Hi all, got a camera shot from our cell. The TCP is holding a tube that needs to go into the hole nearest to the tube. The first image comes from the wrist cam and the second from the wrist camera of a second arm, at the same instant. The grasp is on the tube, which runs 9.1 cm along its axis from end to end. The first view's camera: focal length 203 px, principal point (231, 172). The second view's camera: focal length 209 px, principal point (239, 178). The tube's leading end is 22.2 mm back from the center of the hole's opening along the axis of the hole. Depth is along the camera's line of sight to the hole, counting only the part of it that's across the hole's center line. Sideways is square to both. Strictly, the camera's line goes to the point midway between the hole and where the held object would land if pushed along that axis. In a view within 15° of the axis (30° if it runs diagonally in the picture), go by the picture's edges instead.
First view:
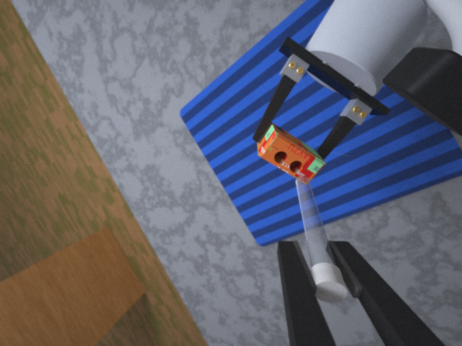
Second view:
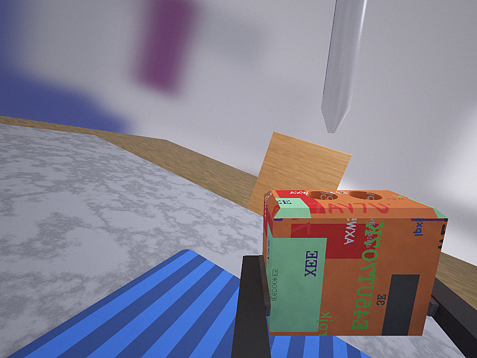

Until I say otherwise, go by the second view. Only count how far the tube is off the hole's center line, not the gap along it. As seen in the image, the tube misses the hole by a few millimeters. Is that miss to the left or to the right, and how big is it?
To the right, 1 mm
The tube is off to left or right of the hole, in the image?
Right
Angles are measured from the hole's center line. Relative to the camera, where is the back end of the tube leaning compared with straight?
Away from the camera
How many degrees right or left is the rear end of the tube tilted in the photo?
3° right.
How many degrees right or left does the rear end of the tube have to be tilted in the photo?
3° left.
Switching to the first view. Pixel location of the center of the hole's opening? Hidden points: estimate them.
(296, 166)
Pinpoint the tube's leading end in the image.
(301, 176)
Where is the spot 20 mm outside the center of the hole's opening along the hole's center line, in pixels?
(301, 177)
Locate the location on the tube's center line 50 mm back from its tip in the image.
(311, 217)
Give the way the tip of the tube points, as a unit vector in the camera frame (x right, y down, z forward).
[0.20, -0.41, 0.89]
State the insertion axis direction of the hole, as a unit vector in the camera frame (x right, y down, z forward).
[0.09, -0.41, 0.91]
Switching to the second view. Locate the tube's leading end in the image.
(331, 132)
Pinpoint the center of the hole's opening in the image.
(321, 195)
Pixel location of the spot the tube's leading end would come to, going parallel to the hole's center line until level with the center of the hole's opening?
(325, 195)
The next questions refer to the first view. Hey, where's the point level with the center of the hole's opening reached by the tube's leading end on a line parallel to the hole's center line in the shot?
(295, 165)
